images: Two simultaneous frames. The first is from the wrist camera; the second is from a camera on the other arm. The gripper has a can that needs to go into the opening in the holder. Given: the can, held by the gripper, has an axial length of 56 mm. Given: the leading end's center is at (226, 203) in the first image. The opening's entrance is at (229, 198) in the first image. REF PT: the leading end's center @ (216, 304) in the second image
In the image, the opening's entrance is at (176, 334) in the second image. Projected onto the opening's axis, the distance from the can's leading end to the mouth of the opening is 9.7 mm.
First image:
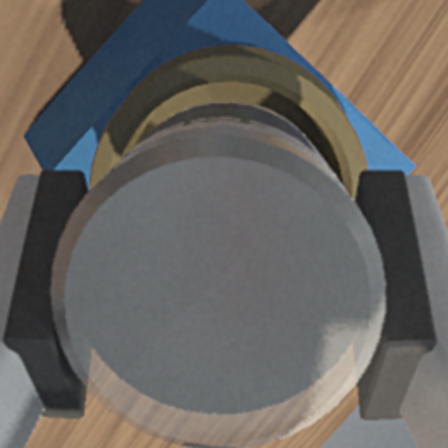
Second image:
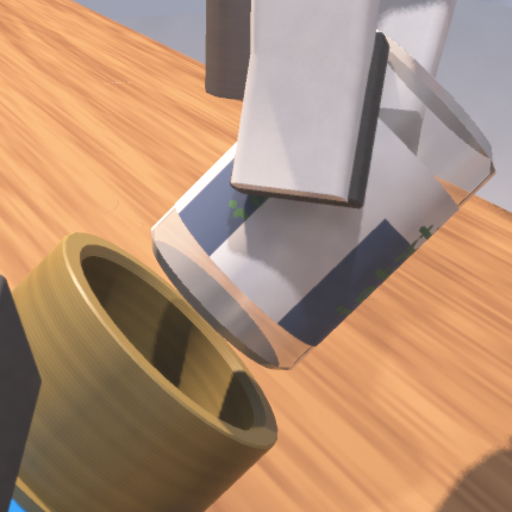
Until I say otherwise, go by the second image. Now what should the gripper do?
It's lined up and straight, so push it straight in.
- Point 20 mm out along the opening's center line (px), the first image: (228, 222)
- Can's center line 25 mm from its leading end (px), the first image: (223, 238)
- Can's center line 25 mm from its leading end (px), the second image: (310, 211)
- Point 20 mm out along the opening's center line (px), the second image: (250, 262)
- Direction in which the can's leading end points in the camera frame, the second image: [-0.71, 0.70, 0.09]
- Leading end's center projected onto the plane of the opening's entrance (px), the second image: (181, 339)
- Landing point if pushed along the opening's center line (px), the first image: (226, 193)

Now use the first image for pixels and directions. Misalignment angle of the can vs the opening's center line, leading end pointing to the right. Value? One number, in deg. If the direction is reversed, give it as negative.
0.2
